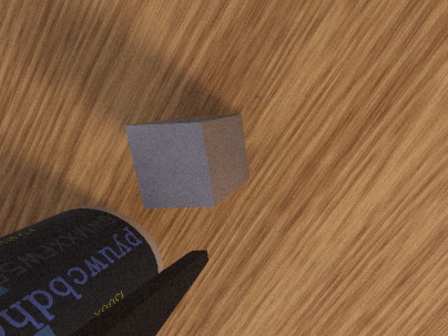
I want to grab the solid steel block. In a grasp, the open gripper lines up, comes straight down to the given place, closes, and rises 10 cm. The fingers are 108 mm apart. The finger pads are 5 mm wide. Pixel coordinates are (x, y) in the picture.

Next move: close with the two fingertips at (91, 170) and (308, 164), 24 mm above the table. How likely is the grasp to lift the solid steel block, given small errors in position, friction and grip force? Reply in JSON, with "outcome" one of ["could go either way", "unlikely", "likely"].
{"outcome": "likely"}
